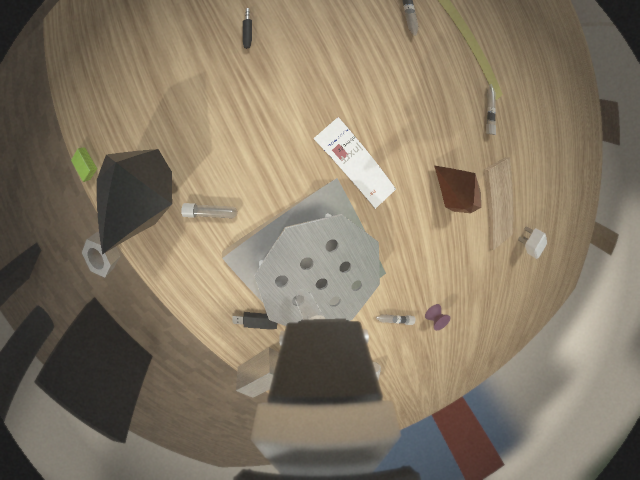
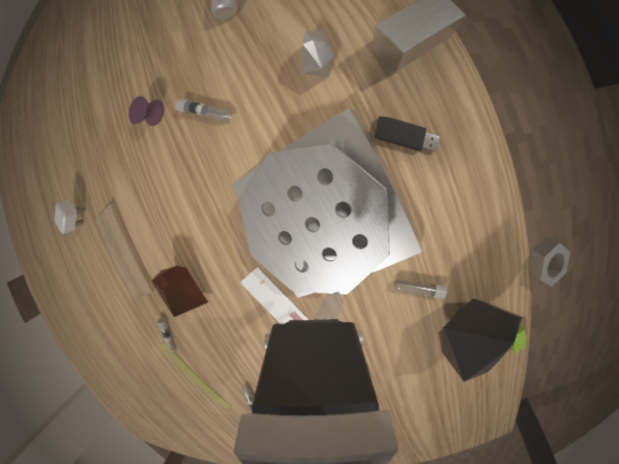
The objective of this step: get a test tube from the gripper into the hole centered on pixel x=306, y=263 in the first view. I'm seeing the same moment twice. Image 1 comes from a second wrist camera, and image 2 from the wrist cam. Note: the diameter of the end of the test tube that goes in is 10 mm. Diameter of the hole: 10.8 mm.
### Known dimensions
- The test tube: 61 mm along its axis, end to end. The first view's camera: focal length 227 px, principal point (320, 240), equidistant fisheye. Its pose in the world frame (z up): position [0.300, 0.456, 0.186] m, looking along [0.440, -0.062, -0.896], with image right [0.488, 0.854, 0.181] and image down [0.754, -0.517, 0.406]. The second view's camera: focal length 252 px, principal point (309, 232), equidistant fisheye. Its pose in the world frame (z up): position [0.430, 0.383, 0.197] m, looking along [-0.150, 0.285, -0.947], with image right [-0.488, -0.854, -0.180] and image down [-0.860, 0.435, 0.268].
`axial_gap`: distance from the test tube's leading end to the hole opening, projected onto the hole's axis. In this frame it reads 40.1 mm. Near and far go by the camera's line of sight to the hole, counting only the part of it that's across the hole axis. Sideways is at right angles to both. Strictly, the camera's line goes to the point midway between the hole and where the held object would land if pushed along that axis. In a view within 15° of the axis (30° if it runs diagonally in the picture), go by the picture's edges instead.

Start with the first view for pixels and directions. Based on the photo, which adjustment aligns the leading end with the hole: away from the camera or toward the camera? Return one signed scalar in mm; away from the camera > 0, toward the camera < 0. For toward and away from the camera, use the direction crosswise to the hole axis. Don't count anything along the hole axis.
+8.5

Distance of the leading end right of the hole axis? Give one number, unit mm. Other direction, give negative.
-12.7

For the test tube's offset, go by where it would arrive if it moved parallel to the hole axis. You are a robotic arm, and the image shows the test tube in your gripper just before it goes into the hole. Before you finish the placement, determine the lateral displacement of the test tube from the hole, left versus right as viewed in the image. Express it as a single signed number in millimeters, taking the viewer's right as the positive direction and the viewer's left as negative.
-12.7 mm

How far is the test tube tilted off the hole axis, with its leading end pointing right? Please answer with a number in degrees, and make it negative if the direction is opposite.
0

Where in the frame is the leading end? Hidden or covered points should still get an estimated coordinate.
(300, 290)

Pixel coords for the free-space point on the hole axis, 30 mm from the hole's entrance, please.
(319, 282)

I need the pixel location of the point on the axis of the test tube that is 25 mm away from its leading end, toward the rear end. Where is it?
(313, 317)

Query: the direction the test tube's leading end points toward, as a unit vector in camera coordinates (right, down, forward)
[-0.33, -0.35, 0.88]

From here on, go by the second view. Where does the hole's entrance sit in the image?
(329, 254)

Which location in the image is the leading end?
(337, 293)

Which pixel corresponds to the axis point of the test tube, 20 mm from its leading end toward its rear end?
(327, 314)

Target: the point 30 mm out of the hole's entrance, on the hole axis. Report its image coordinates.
(316, 275)

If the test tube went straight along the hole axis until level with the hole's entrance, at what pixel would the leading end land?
(350, 261)

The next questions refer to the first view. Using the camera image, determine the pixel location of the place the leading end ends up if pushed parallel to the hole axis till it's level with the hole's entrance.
(287, 263)
